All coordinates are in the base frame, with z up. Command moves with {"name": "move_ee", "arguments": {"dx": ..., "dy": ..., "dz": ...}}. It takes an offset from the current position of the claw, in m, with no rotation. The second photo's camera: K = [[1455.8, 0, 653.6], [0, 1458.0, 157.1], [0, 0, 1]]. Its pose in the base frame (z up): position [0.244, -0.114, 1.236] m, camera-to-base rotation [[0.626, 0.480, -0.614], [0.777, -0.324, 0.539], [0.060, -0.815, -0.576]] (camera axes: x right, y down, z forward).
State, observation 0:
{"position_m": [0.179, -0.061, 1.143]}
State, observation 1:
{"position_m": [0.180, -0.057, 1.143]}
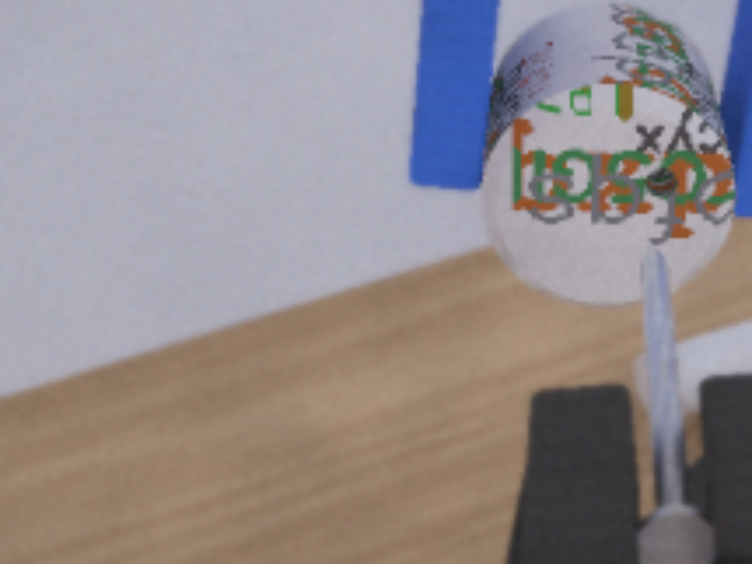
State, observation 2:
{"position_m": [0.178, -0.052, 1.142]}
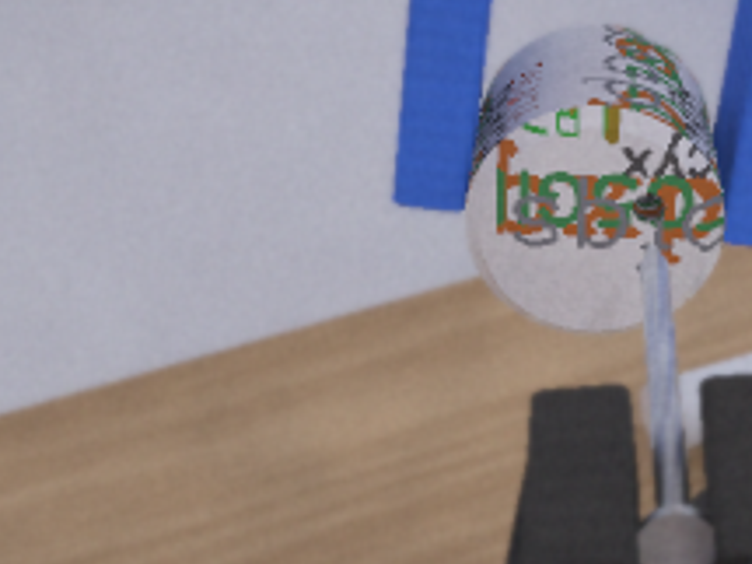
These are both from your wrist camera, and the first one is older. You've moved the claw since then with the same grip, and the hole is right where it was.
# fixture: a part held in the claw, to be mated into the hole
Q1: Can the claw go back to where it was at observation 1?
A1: {"name": "move_ee", "arguments": {"dx": 0.002, "dy": -0.005, "dz": 0.001}}
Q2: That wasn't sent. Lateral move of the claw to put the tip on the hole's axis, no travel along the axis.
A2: {"name": "move_ee", "arguments": {"dx": 0.000, "dy": 0.000, "dz": 0.000}}
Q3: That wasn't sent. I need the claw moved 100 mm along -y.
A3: {"name": "move_ee", "arguments": {"dx": 0.000, "dy": -0.100, "dz": 0.000}}
